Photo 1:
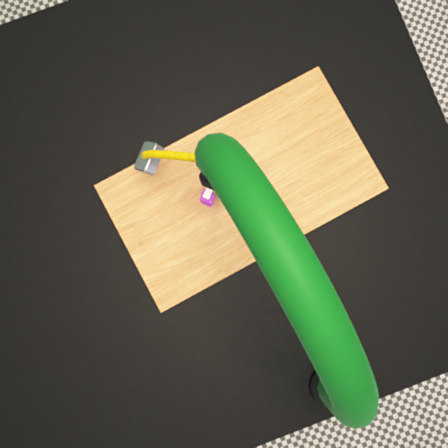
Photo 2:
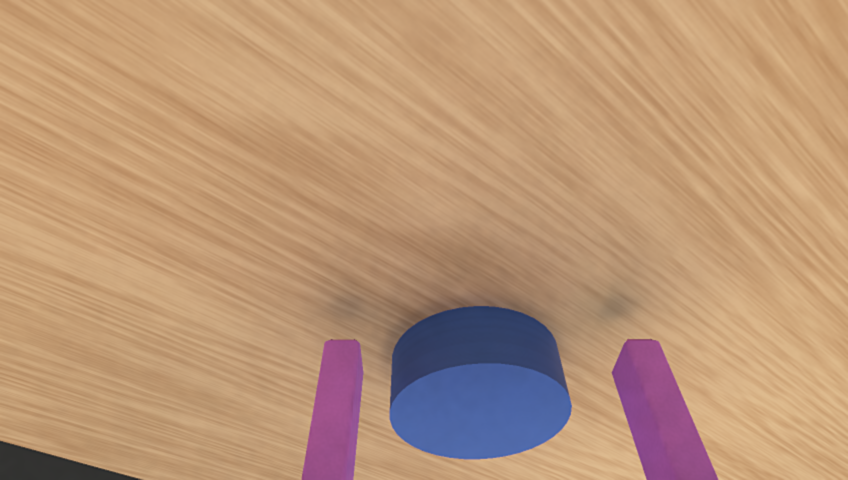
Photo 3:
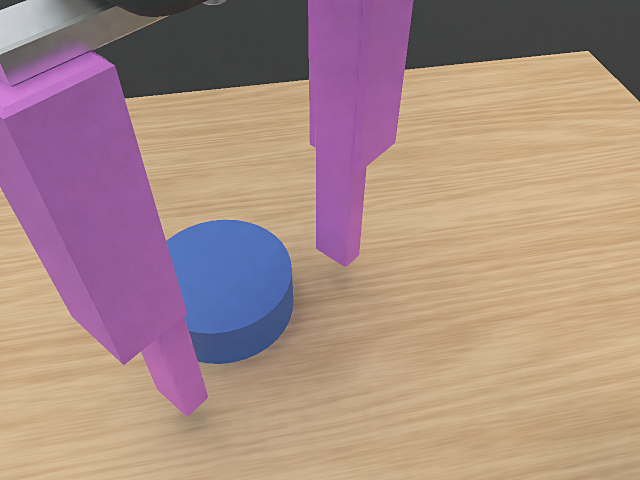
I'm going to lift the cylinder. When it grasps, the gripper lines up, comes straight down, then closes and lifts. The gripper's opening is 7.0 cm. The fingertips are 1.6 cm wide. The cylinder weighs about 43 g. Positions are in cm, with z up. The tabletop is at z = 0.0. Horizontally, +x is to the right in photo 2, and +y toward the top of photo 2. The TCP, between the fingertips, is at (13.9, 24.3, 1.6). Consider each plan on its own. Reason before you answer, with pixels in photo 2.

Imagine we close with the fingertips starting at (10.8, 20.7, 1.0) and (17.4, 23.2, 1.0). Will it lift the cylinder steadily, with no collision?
Open fingertips: (384, 403) and (600, 357)
Their height above the table: 1.0 cm
Way in: clear.
The fingers overlap it by 1.0 cm from their tips.
Width at the pads: 5.4 cm
Once gripped, the pads press on it head-on.
Weight: about 43 g
Center of mass: (477, 387), 0.2 cm horizontally from the middle of where it's gripped
The pads can hold that.
Answer: Yes.

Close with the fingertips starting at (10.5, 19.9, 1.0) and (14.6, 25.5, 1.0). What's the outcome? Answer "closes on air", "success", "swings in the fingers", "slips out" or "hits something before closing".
Open fingertips: (375, 416) and (517, 305)
Their height above the table: 1.0 cm
Way in: clear.
The fingers overlap it by 1.0 cm from their tips.
Width at the pads: 5.0 cm
Once gripped, the pads press on it about 20° from head-on.
Weight: about 43 g
Center of mass: (477, 387), 1.6 cm horizontally from the middle of where it's gripped
The pads can hold that.
Answer: success

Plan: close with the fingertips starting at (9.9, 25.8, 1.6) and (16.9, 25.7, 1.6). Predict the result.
Open fingertips: (338, 318) and (611, 318)
Their height above the table: 1.6 cm
Way in: clear.
Between the pads: nothing. They close 0.6 cm to the side of it.
Answer: The fingers miss it, and close on air.

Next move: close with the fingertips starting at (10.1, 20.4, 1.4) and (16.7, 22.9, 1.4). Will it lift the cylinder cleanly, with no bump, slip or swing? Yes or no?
Open fingertips: (363, 420) and (578, 376)
Their height above the table: 1.4 cm
Way in: clear.
The fingers overlap it by 0.6 cm from their tips.
Width at the pads: 5.4 cm
Once gripped, the pads press on it head-on.
Weight: about 43 g
Center of mass: (477, 387), 0.1 cm horizontally from the middle of where it's gripped
The pads can hold that.
Answer: Yes

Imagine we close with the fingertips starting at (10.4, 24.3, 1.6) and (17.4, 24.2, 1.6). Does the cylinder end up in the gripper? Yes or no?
Open fingertips: (362, 353) and (615, 352)
Their height above the table: 1.6 cm
Way in: clear.
The fingers overlap it by 0.4 cm from their tips.
They only catch its edge, so the first finger pushes it aside.
Answer: No

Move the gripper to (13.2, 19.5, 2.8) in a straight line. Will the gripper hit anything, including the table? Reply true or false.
Path of the gripper's tip: (489, 352) to (458, 474)
Height above the table: 1.6 cm to 2.8 cm
Nothing is in the way.
Answer: false

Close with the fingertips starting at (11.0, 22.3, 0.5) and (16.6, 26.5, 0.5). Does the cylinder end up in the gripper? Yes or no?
Open fingertips: (389, 361) and (595, 265)
Their height above the table: 0.5 cm
Way in: a finger hits the cylinder at (396, 415).
Answer: No

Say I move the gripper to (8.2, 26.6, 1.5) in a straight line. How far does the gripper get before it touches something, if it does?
Path of the gripper's tip: (489, 352) to (266, 292)
Height above the table: 1.6 cm to 1.5 cm
Nothing is in the way.
Answer: All the way
